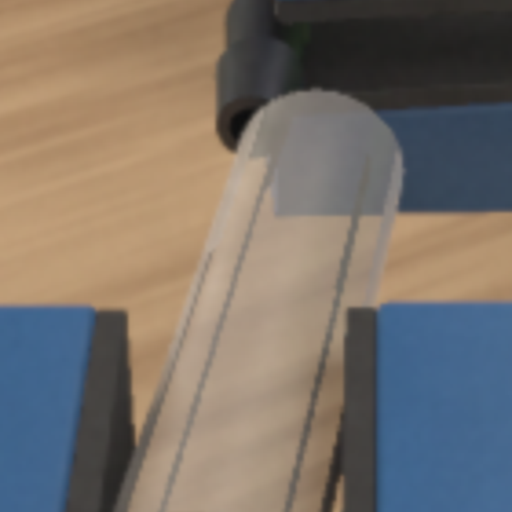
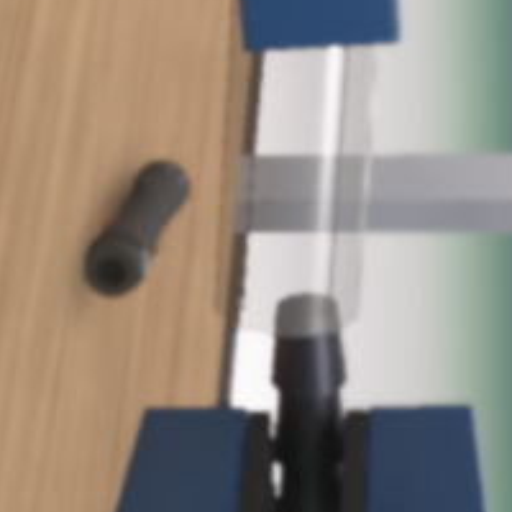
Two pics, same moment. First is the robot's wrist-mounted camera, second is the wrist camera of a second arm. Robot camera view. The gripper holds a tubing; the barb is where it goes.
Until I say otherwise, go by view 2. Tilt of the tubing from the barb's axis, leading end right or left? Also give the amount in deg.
Left, 5°
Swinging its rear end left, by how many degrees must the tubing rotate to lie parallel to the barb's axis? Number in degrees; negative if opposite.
5
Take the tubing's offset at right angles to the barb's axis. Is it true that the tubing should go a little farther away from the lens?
Yes
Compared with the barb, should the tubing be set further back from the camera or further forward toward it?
Further back
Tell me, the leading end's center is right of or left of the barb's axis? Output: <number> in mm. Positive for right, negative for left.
-2
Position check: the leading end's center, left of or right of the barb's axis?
Left
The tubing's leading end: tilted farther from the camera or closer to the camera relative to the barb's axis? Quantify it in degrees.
Closer, 4°
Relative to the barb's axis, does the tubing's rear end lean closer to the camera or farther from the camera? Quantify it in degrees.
Farther, 4°
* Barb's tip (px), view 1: (252, 127)
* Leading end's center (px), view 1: (321, 163)
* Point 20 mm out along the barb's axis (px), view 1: (226, 298)
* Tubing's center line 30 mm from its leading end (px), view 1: (253, 407)
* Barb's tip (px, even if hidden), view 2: (306, 306)
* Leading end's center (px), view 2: (286, 310)
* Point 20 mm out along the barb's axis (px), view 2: (300, 90)
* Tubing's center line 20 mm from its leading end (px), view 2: (301, 80)
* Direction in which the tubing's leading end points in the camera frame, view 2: [-0.07, 0.98, 0.18]
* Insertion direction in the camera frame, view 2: [0.02, 0.97, 0.26]
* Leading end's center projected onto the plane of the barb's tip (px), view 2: (287, 334)
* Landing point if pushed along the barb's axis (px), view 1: (322, 145)
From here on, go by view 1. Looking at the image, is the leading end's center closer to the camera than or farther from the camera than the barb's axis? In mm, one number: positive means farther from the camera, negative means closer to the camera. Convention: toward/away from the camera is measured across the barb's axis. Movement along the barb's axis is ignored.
1
